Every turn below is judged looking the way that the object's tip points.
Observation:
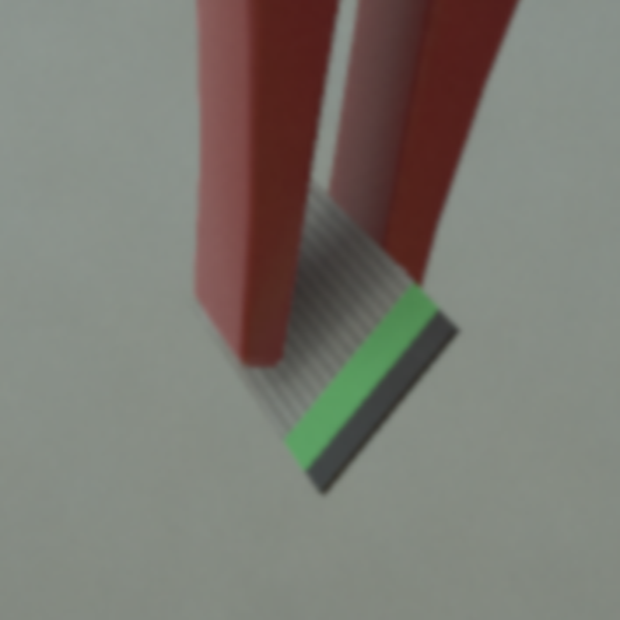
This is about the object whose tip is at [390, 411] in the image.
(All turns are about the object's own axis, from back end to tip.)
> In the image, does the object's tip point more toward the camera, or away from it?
toward
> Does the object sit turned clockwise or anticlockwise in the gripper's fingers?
anticlockwise
